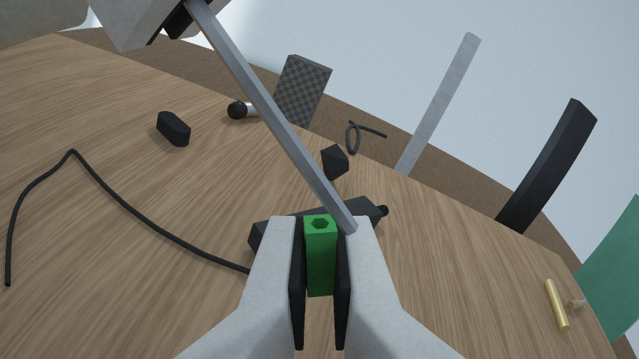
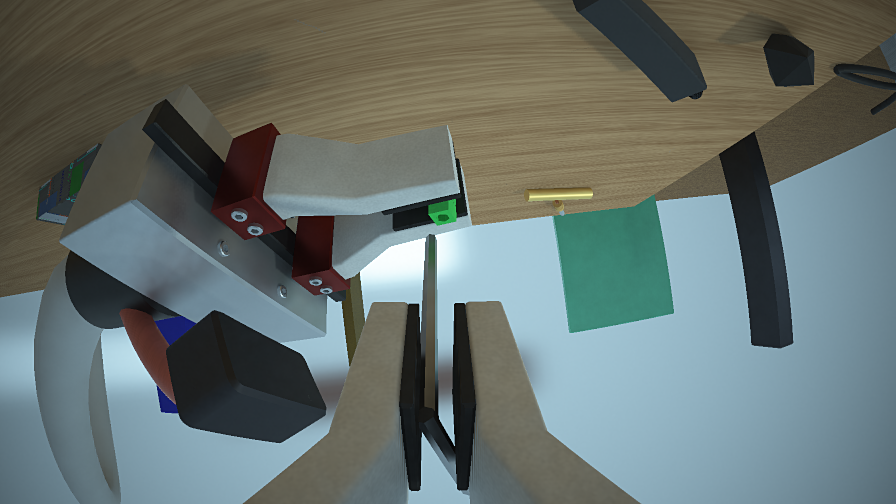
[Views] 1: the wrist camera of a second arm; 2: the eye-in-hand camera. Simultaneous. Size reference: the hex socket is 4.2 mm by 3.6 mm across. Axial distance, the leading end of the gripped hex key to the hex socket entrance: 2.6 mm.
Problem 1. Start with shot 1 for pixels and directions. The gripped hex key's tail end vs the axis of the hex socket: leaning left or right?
left
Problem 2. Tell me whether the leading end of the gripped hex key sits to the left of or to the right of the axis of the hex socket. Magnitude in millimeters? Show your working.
Tip at [351, 230], hex socket at [320, 223]
Gap along the axis ≈ 2.6 mm
Pushed straight in, it lands at [350, 239]
Its miss has a component of 31.6 px right
Scale that way ≈ 4.67 px/mm
Offset = 31.6 / 4.67 = 6.8 mm
=> right, 6.8 mm
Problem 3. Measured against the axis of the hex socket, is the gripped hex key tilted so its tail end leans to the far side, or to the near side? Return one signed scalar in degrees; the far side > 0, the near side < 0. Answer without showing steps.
7
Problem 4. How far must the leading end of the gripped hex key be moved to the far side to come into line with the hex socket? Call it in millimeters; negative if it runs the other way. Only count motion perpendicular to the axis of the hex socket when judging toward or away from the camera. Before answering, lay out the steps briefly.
Shot 1: tip at [351, 230], hex socket at [320, 223]
Shot 2: tip at [431, 238], hex socket at [442, 217]
Let g be the gap along the axis, d the offset away from shot 1's camera, and s the offset to the right in shot 1
s ≈ 6.8 mm
In shot 1 it looks -1.4 mm out along the axis: 0.76 g + 0.64 d - 0.04 s = -1.4
In shot 2 it looks -3.6 mm across the axis (right is positive): 0.99 d + 0.16 s = -3.6
Solving: g = 2.5 mm, d = -4.7 mm
=> 4.7
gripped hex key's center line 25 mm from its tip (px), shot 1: [279, 126]
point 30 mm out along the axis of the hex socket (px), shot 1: [322, 86]
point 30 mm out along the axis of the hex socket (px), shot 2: [444, 314]
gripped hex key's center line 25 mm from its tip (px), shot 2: [430, 280]
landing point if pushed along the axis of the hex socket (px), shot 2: [431, 231]
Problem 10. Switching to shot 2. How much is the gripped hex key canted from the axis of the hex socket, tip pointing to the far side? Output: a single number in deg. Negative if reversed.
35
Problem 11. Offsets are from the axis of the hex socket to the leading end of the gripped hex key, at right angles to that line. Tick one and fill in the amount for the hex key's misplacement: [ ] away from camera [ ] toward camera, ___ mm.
Away from camera, 7.5 mm
